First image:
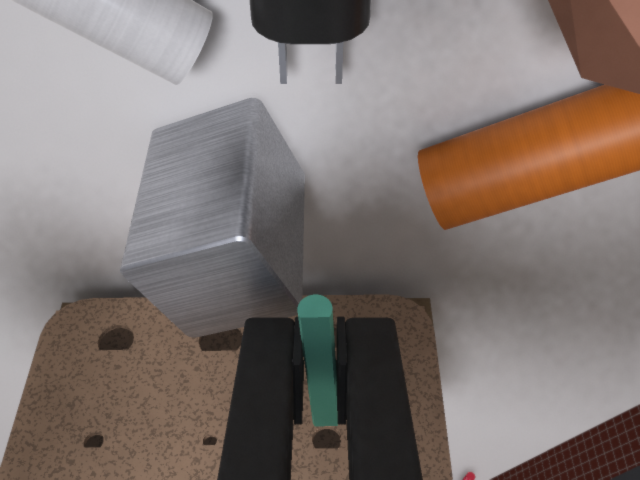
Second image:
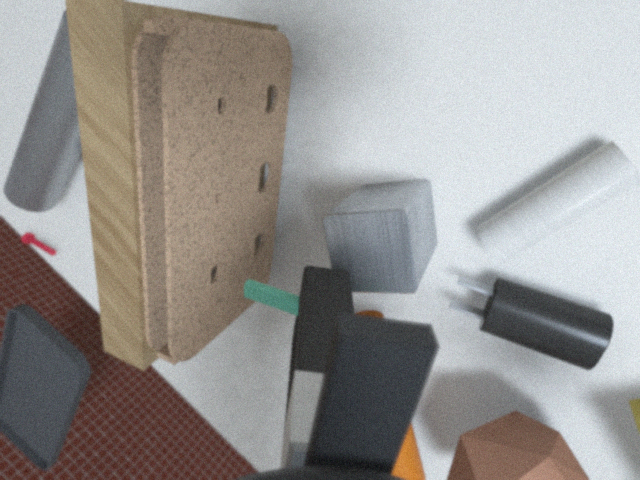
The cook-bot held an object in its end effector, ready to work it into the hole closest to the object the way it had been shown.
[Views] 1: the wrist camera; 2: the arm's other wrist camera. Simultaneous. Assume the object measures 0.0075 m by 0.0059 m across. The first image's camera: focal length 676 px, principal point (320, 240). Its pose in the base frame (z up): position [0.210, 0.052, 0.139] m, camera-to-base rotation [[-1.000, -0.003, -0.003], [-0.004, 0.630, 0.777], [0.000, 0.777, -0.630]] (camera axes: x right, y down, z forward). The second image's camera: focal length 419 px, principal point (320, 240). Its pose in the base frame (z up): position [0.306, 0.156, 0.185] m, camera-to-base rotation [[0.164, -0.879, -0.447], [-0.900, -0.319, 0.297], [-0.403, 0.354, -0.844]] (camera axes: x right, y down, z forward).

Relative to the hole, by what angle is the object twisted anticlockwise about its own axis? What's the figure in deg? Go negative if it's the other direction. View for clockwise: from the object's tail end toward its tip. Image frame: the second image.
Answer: 0

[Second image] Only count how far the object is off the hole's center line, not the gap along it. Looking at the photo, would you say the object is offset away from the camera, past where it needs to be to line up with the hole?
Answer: No

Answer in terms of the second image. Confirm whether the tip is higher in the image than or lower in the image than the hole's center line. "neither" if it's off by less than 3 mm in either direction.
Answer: neither

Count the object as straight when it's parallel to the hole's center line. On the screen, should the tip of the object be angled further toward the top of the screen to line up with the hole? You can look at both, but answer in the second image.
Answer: Yes
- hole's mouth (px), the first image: (326, 439)
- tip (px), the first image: (325, 418)
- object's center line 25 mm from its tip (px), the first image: (321, 374)
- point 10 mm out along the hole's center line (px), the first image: (326, 425)
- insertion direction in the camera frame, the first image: [0.02, 0.63, 0.78]
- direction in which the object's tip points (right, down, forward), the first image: [0.05, 0.64, 0.77]
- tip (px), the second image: (246, 288)
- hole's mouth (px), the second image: (215, 274)
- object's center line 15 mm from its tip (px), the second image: (279, 299)
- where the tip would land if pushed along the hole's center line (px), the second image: (213, 275)
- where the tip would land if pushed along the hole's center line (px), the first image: (326, 442)

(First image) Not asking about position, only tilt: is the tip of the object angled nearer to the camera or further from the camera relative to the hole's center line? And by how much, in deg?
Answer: 1 deg nearer

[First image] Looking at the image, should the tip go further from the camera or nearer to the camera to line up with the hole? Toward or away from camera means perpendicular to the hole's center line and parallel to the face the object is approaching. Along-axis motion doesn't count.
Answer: further

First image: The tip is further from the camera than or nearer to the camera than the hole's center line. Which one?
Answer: nearer
